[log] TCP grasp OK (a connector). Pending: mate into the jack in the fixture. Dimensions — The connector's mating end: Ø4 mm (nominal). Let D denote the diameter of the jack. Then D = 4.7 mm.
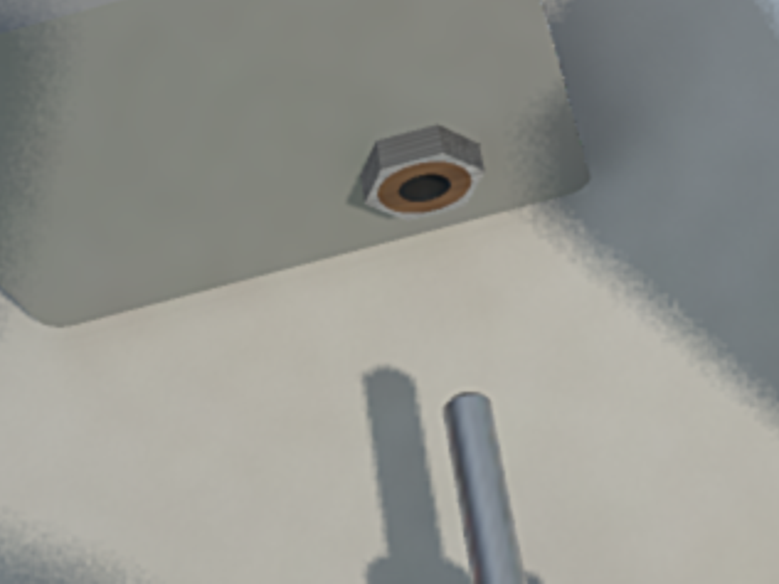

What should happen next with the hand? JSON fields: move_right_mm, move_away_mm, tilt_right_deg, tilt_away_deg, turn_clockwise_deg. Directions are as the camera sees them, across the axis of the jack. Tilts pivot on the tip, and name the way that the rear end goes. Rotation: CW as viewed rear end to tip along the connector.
{"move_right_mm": -0.1, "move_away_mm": -0.1, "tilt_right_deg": 0, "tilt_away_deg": 0, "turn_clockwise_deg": 0}
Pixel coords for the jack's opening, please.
(424, 187)
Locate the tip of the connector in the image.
(465, 399)
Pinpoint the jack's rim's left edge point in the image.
(398, 192)
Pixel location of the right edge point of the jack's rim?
(450, 182)
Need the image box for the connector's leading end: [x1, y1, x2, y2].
[448, 391, 482, 406]
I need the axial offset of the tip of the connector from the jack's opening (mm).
20 mm
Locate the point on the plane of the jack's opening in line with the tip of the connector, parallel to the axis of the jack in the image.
(425, 188)
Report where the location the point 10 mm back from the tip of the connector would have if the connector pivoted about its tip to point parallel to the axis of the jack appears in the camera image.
(488, 522)
